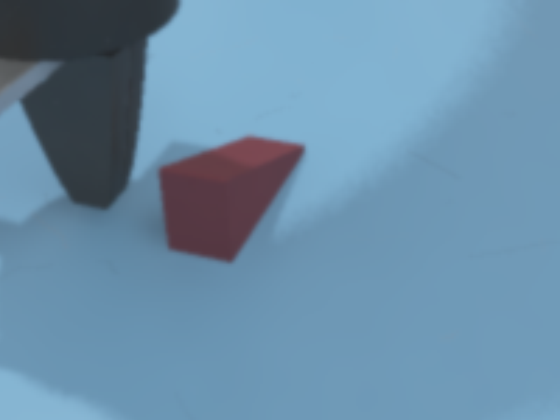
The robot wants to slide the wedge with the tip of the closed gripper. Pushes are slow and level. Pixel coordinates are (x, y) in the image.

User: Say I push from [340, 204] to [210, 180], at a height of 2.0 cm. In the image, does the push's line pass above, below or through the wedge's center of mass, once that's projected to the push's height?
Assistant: Below it

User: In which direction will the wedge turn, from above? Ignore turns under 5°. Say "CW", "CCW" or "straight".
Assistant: CW
